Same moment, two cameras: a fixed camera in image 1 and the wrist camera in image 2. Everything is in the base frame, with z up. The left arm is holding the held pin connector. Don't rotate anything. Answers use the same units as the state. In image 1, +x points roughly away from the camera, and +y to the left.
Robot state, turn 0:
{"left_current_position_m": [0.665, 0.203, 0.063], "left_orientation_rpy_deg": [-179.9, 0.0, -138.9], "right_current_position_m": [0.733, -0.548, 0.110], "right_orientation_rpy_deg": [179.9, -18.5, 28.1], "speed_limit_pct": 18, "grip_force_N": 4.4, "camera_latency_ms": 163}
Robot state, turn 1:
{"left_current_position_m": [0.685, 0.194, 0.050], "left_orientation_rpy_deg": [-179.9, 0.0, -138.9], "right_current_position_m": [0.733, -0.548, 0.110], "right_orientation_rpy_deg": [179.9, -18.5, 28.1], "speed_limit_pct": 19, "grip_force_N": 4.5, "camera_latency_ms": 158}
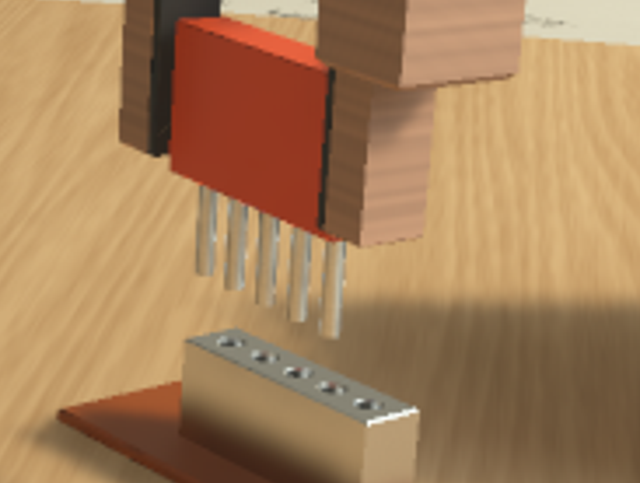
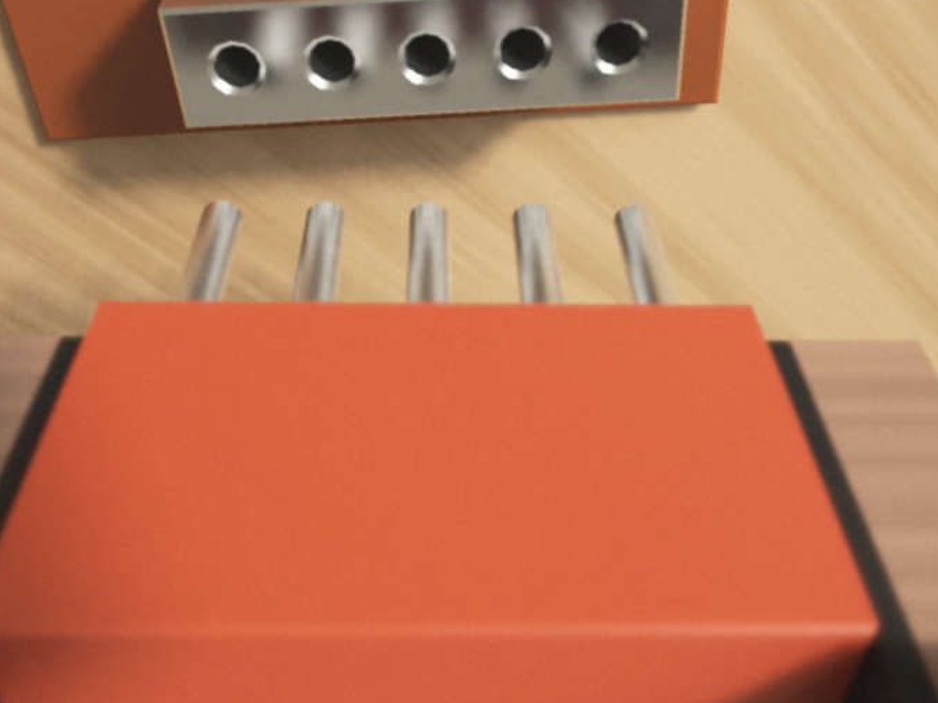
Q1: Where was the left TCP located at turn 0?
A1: [0.665, 0.203, 0.063]
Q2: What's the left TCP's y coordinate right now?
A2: 0.194 m
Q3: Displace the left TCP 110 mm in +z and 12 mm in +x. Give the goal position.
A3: [0.697, 0.194, 0.160]
